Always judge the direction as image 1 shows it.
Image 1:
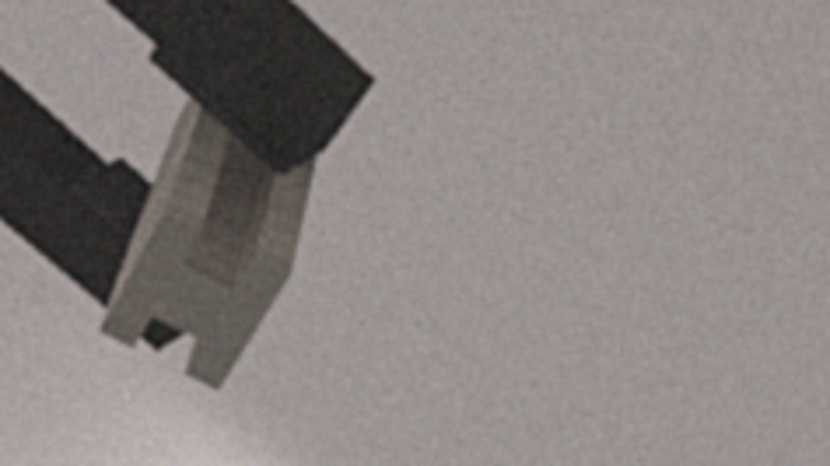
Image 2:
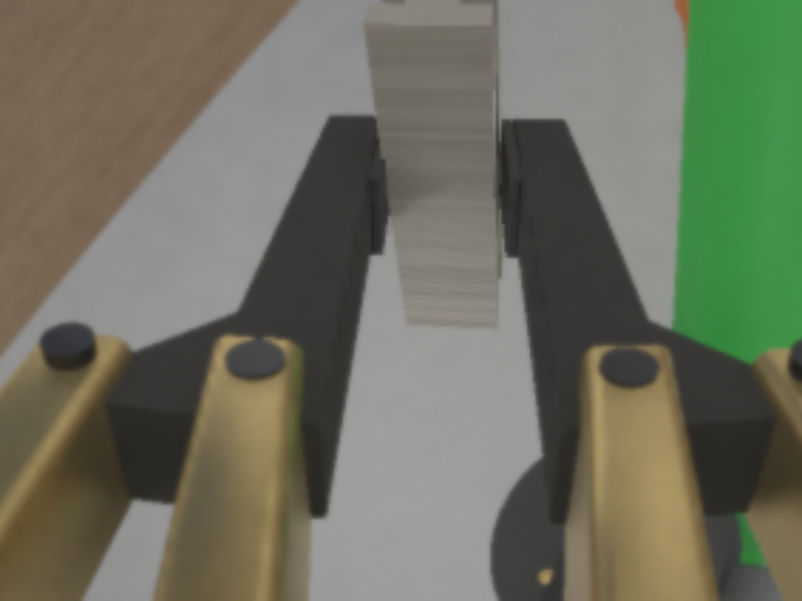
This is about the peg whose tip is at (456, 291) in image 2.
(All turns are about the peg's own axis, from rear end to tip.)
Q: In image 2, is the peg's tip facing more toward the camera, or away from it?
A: away

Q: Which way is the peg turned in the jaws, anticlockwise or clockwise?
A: anticlockwise

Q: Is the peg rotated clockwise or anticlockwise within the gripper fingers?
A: anticlockwise
